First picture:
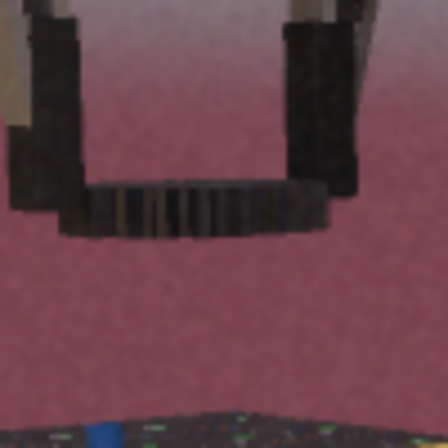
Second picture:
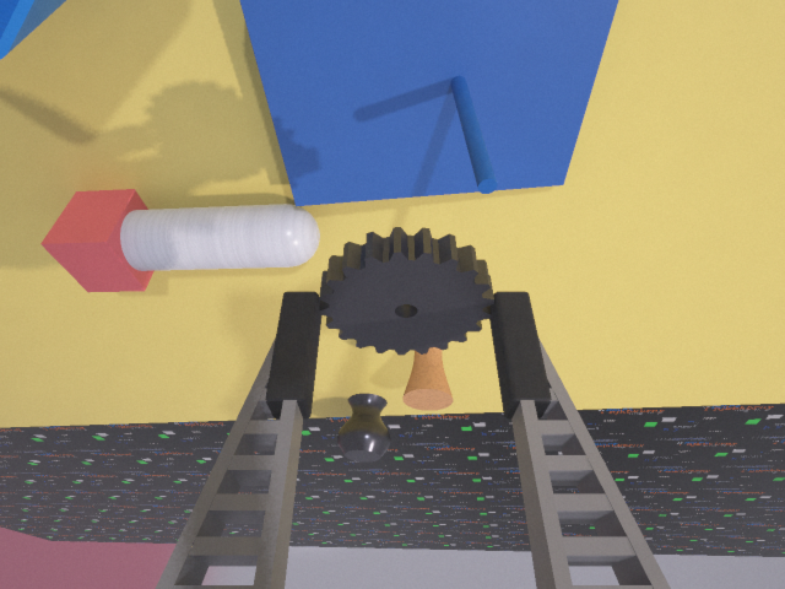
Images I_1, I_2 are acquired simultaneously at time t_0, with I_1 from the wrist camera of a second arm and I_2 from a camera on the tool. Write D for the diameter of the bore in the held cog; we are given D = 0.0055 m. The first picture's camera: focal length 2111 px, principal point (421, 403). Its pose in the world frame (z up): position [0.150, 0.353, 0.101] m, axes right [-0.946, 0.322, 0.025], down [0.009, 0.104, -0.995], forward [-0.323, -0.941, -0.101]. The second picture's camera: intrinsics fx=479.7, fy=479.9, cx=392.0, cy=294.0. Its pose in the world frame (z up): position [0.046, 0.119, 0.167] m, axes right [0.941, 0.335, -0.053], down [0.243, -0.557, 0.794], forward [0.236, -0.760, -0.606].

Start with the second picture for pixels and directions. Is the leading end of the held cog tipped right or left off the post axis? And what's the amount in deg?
right, 3.6°
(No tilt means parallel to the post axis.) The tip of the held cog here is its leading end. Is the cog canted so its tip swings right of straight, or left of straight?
Right
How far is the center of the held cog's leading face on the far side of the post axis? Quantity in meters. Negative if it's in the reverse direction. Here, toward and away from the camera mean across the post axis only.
0.0036
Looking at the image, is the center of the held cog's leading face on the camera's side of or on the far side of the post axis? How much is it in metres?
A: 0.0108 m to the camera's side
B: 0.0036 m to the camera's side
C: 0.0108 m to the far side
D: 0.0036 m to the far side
D
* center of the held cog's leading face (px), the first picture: (194, 231)
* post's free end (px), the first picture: (103, 426)
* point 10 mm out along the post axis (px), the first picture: (97, 360)
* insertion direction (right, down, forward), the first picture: [0.06, 0.98, 0.18]
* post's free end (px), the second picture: (487, 186)
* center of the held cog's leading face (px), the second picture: (405, 287)
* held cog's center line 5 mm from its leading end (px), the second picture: (406, 303)
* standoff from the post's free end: 0.0259 m
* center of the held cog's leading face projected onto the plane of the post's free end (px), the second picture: (398, 215)
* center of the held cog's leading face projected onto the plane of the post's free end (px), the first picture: (207, 395)
